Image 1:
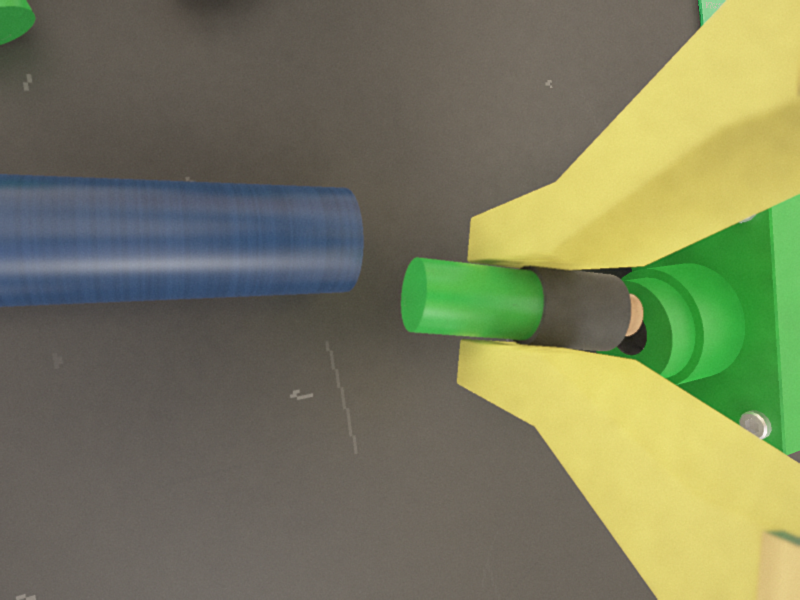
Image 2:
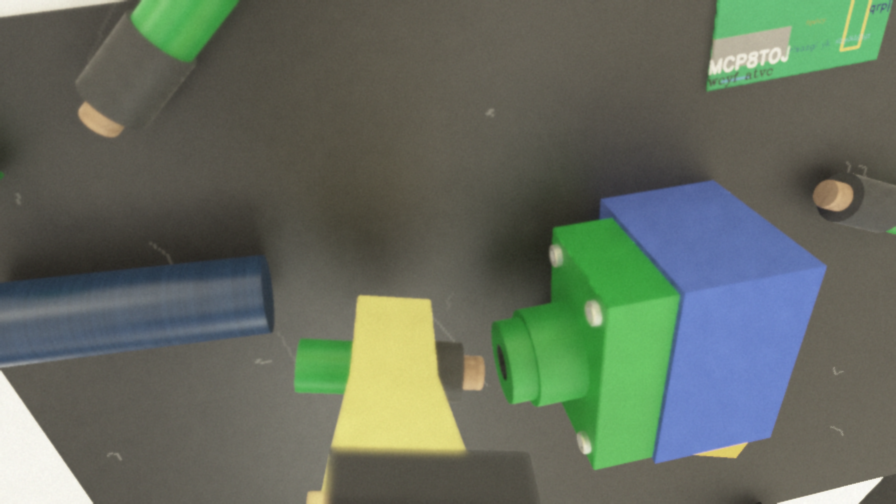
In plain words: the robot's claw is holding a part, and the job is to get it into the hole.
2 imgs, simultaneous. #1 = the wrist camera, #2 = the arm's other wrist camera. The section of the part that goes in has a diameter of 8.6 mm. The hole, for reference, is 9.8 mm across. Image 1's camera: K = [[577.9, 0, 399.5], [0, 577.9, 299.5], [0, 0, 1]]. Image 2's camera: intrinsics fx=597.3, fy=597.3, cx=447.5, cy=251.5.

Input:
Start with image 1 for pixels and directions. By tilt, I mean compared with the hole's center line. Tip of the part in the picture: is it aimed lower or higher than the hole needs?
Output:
lower
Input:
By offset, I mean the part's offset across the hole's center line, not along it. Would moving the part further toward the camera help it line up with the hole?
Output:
No
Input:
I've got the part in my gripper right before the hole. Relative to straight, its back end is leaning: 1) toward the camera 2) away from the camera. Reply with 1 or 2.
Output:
2
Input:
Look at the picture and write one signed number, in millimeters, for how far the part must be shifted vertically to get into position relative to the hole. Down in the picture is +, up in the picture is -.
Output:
+3.6 mm
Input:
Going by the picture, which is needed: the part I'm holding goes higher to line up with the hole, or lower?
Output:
lower
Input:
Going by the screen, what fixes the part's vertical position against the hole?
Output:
Bring it lower
